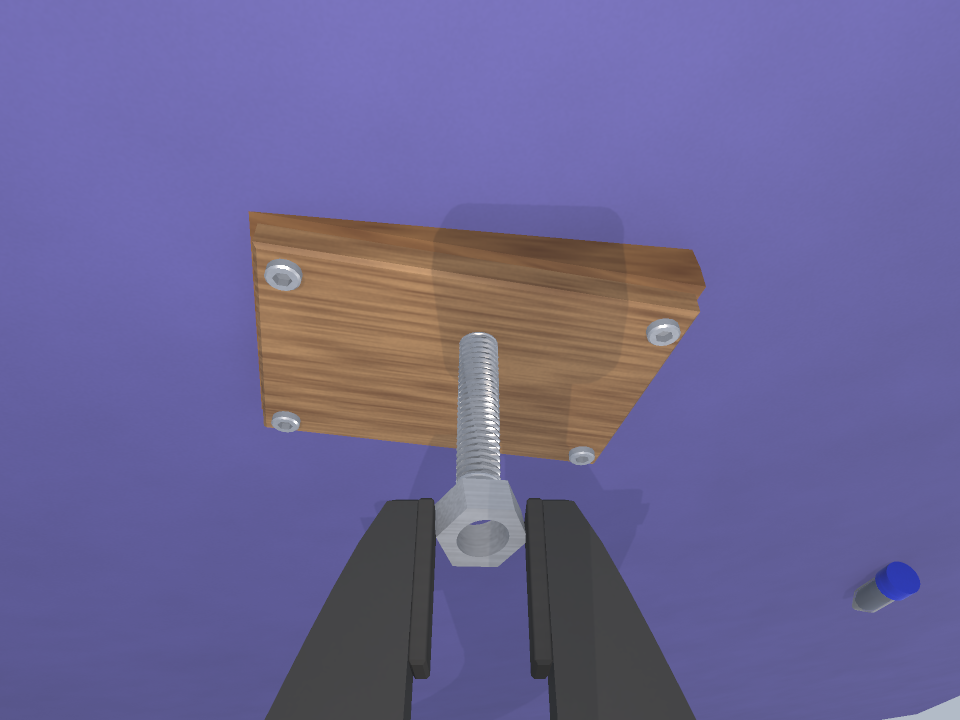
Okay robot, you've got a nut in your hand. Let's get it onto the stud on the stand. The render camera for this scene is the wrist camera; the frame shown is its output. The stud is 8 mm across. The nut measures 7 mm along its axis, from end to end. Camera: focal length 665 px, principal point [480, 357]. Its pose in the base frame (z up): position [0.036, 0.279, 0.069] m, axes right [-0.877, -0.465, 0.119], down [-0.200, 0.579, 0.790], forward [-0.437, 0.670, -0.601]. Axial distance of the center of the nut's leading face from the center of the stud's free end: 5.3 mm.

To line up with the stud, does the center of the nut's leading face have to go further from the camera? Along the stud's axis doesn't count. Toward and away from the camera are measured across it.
yes

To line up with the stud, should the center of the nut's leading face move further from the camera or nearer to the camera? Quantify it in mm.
further, 2.8 mm

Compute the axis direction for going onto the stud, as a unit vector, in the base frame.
[-0.12, -0.03, -0.99]

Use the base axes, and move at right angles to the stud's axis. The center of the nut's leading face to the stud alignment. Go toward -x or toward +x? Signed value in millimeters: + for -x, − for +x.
1.4

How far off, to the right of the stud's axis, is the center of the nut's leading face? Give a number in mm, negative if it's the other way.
-0.2

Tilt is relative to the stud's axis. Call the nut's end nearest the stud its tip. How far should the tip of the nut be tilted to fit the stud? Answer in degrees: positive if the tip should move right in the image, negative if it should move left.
+8°

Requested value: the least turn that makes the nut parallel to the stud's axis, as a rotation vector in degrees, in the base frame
[-19, -1, 2]

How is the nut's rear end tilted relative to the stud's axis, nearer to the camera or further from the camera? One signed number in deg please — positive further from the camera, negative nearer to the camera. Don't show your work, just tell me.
-18

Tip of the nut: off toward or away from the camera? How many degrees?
Away, 18°

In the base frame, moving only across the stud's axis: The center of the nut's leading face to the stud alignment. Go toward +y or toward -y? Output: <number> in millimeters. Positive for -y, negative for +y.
-2.4

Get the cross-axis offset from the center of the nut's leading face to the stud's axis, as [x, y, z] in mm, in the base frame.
[-1.4, 2.4, 0.1]

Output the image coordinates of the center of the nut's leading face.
[477, 506]

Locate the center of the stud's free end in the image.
[478, 485]

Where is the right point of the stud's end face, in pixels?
[500, 485]

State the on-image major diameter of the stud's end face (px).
44 px

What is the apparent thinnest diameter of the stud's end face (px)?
21 px

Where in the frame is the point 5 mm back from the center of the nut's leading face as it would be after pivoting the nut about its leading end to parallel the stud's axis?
[477, 535]

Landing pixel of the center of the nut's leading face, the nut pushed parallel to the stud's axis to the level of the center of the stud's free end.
[477, 477]
